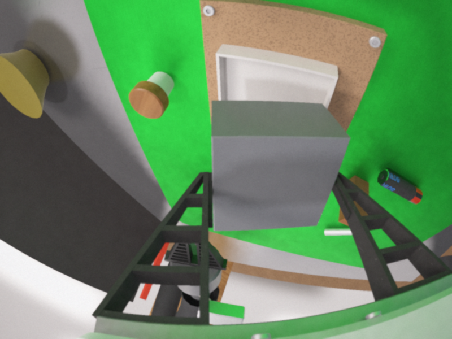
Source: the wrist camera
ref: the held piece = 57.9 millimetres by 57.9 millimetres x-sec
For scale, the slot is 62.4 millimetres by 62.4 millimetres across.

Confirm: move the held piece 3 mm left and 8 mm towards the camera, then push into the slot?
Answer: Not yet. Tilt the held piece's tail end 18° left and 20° away from the camera, pivoting on its leading end. Then make that move, and guide it straight in.
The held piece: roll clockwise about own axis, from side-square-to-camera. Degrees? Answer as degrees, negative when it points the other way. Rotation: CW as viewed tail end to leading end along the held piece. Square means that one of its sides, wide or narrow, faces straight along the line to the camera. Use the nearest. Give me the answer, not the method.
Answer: 20
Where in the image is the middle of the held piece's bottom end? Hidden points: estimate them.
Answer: [263, 147]
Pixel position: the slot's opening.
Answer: [270, 108]
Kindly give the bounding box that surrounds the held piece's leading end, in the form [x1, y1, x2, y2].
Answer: [212, 101, 320, 185]
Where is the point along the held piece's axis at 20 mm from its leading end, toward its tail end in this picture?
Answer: [270, 170]
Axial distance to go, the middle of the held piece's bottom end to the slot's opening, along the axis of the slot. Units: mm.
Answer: 24 mm
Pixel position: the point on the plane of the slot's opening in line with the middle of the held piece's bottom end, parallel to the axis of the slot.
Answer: [271, 118]
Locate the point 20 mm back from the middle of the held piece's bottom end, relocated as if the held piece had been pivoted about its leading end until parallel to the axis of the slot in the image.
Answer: [255, 176]
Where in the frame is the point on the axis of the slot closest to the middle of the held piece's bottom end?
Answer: [261, 137]
